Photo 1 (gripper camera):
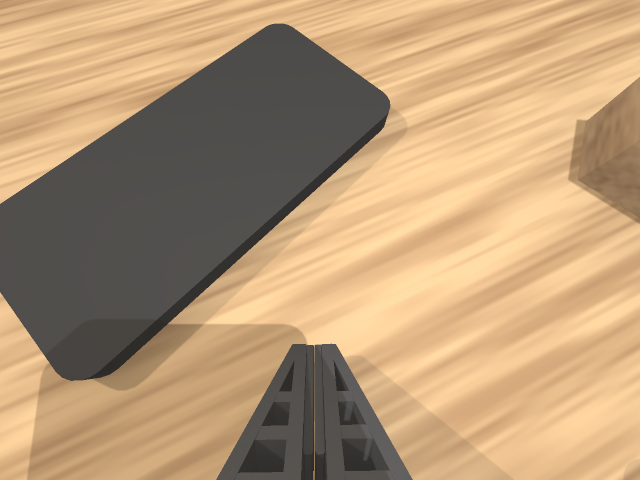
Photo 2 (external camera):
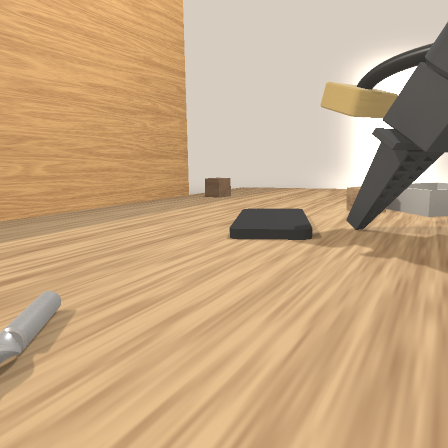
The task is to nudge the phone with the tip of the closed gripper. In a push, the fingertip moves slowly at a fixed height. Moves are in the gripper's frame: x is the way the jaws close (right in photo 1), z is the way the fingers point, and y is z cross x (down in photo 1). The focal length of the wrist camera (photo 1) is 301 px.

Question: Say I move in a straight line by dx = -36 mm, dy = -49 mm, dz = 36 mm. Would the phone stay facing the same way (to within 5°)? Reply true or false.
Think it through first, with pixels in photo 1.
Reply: The push goes from (314, 362) to (221, 193).
In photo 1, it goes mostly up.
The center of mass is at (204, 168).
The push's line passes through the center of mass.
Pushing up, through the center of mass, slides it with almost no turn.
Answer: true

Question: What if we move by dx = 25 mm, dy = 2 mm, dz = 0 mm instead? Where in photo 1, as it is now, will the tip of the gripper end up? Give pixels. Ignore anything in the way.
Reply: (391, 368)

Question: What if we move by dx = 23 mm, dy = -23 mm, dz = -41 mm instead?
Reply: (450, 414)
